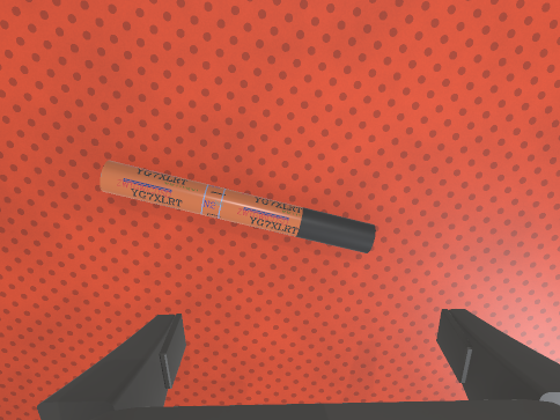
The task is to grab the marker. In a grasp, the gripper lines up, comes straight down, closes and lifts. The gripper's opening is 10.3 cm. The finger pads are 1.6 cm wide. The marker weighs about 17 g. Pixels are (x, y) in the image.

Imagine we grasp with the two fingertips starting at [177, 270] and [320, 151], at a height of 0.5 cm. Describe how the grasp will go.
It's held firmly, and lifts cleanly.
